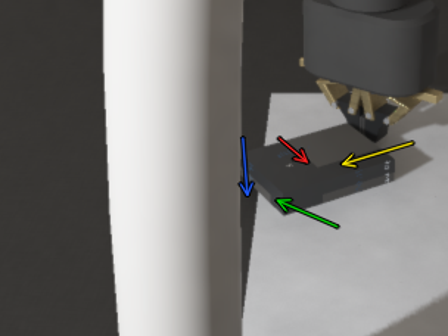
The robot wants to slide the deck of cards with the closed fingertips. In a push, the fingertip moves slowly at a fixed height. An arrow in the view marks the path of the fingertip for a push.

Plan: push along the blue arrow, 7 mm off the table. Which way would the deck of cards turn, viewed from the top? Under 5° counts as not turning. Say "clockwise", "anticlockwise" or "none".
anticlockwise

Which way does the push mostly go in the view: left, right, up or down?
down

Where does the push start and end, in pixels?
From (242, 137) to (247, 195)
